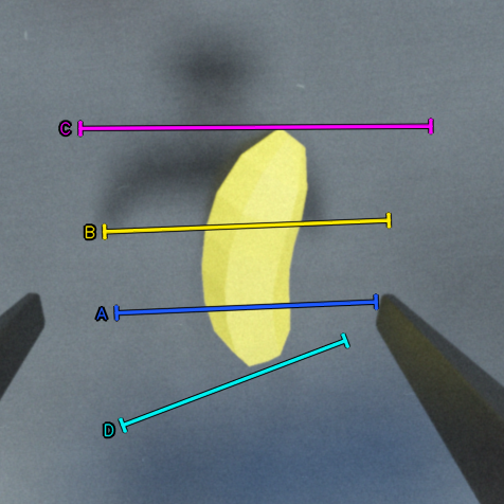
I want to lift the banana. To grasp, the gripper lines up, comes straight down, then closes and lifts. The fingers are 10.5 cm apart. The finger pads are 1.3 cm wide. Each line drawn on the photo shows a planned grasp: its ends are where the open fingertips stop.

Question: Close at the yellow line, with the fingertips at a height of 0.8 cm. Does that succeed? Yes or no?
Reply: Yes
